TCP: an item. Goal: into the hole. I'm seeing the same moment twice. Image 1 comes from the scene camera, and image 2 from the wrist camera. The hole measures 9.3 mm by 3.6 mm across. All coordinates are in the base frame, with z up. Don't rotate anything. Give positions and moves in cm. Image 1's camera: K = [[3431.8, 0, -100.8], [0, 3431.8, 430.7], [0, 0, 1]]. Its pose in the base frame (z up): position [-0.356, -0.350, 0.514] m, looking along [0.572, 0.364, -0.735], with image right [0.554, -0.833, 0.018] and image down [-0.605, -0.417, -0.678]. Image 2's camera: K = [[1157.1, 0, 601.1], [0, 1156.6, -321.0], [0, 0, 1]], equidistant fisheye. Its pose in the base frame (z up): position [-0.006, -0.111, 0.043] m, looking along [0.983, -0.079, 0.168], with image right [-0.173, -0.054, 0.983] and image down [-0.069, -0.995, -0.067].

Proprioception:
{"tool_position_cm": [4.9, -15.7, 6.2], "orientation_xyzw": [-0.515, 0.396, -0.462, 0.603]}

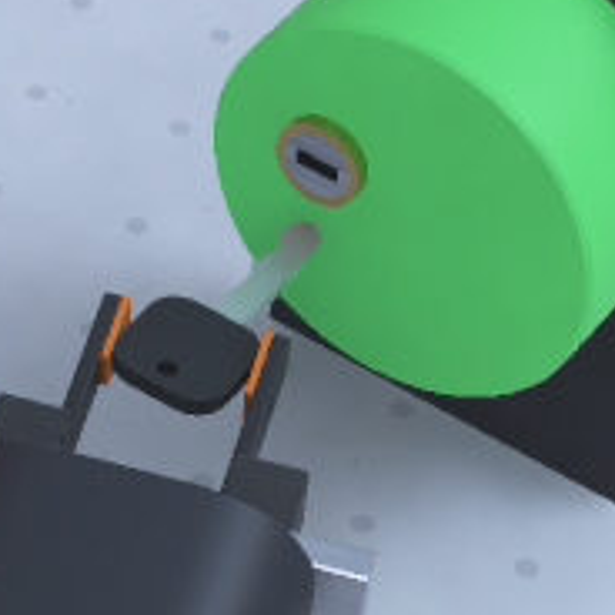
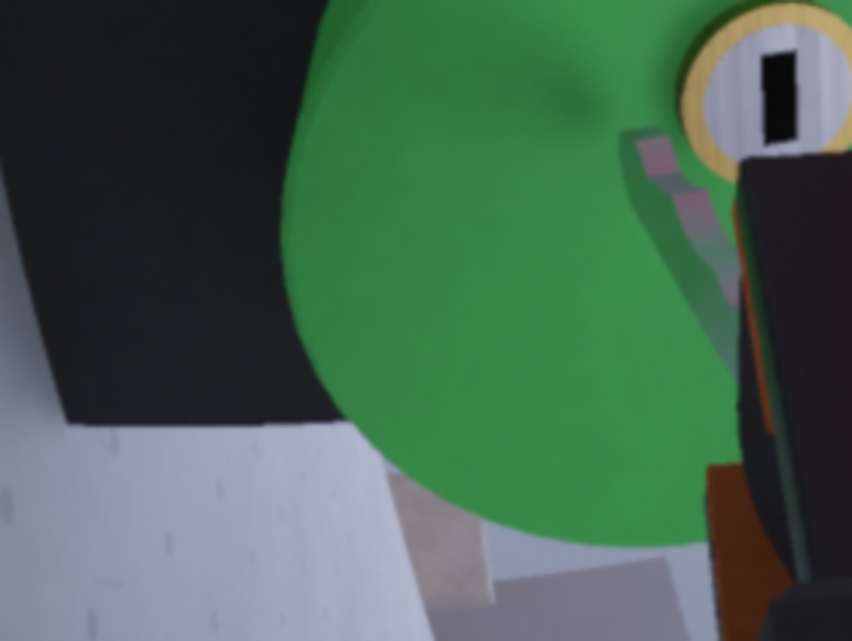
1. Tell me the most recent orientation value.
[-0.515, 0.396, -0.462, 0.603]
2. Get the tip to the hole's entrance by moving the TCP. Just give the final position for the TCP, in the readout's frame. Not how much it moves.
[5.1, -15.6, 7.6]
